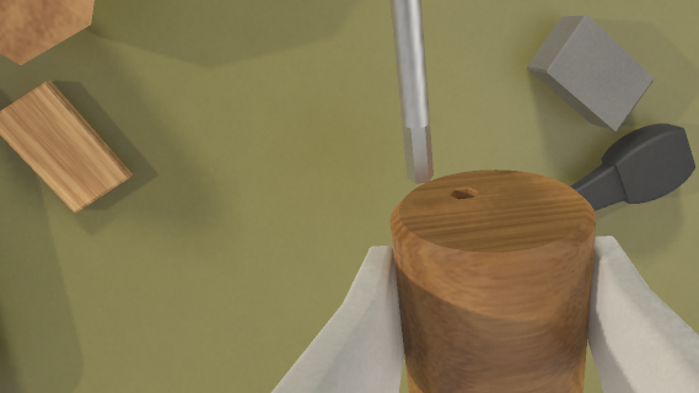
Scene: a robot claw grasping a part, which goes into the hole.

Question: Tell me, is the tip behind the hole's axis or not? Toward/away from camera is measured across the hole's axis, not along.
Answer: no
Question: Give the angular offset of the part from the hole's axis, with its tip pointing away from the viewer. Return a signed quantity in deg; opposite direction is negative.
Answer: 6
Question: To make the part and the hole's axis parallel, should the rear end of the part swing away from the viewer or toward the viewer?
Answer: away
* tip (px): (420, 178)
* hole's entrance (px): (463, 193)
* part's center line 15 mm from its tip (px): (413, 91)
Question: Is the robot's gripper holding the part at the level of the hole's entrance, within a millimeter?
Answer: no
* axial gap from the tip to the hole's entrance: 5 mm
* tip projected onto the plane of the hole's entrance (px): (422, 204)
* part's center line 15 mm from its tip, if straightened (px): (413, 88)
